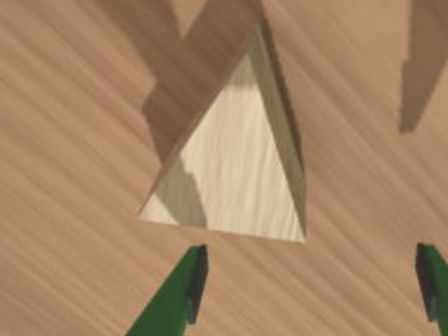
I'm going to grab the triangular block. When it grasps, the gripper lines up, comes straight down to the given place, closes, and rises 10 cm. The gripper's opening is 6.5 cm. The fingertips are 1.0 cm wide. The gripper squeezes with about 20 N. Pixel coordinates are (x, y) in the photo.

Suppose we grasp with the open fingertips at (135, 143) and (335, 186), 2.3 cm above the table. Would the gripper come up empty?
No
